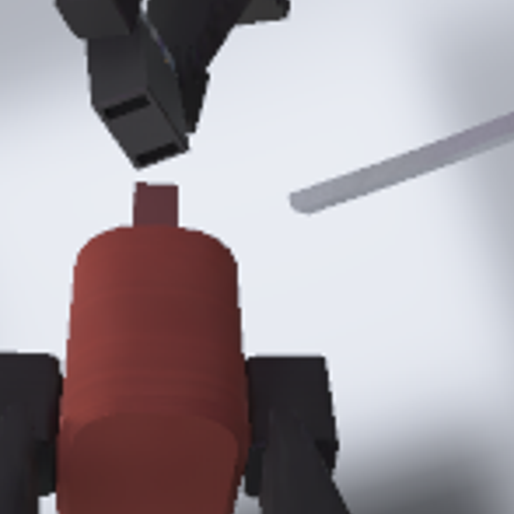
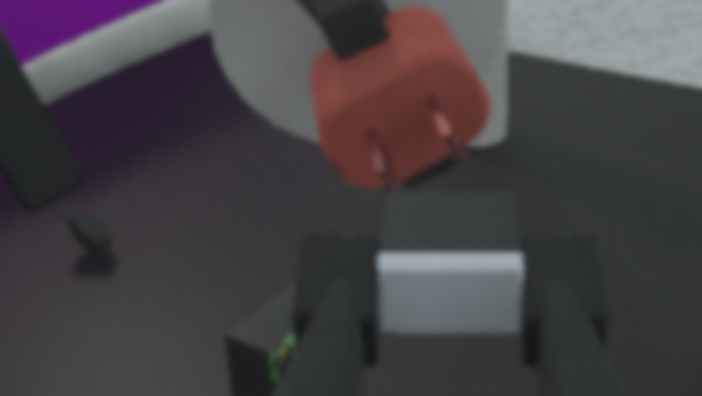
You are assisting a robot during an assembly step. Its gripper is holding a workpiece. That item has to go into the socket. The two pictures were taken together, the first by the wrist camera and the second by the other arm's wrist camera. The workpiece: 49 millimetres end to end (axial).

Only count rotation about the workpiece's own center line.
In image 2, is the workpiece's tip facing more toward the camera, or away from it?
Toward
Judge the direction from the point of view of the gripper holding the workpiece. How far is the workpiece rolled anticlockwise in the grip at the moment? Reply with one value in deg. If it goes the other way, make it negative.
-4
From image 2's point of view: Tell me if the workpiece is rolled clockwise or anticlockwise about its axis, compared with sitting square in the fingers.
Anticlockwise
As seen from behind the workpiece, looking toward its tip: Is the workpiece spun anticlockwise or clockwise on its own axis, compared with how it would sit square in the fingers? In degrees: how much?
4° clockwise
